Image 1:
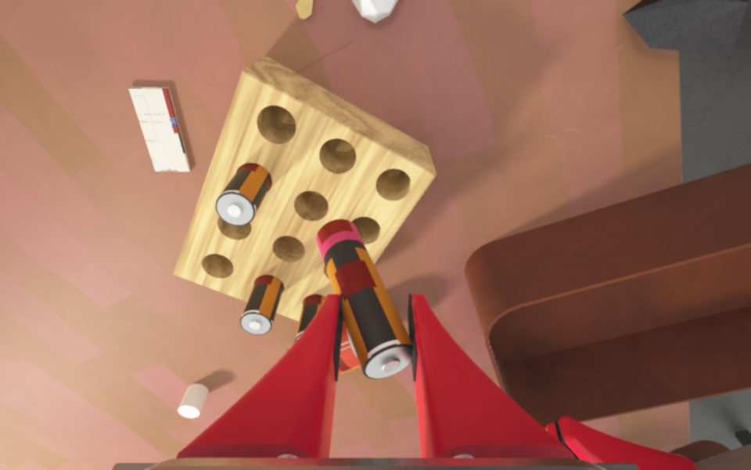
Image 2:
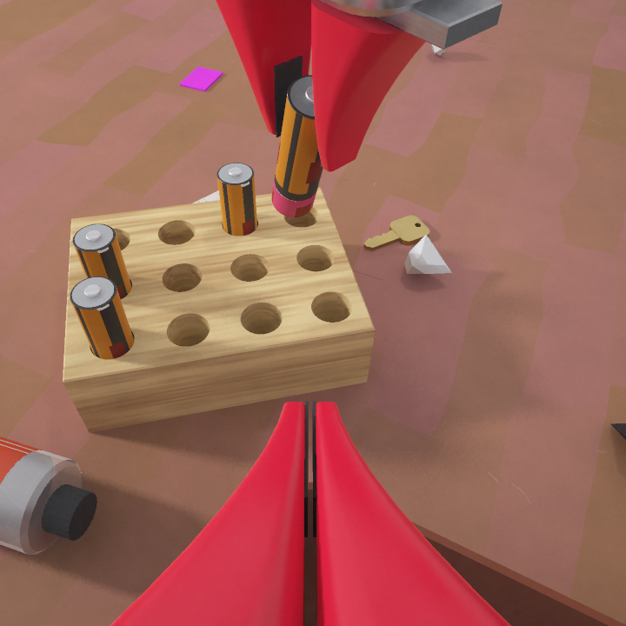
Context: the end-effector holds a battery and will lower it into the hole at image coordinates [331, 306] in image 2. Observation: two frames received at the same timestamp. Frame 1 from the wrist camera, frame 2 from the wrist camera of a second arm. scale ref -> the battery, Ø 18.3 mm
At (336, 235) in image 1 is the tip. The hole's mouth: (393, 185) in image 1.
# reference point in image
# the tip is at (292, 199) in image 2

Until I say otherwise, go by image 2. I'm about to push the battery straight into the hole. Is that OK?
Not yet. Swing the battery's rear end 8° left and 20° away from the camera, pivoting on its tip. Shift the battery 19 mm right and 19 mm towards the camera. Then slide it straight in.
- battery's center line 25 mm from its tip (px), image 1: (353, 275)
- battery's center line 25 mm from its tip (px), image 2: (299, 166)
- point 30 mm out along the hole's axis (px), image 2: (334, 261)
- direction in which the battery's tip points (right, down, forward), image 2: [-0.14, 0.35, 0.93]
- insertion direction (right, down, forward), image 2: [-0.02, 0.65, 0.76]
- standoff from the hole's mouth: 48 mm
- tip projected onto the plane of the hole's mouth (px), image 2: (293, 276)
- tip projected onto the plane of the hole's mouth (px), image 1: (344, 186)
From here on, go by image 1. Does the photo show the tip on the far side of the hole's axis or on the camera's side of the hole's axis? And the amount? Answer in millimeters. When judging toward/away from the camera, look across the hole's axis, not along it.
2 mm to the far side
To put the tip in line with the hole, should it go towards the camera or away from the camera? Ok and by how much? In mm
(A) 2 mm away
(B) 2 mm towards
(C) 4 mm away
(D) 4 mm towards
B
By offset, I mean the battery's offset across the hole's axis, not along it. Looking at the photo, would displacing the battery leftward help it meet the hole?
No
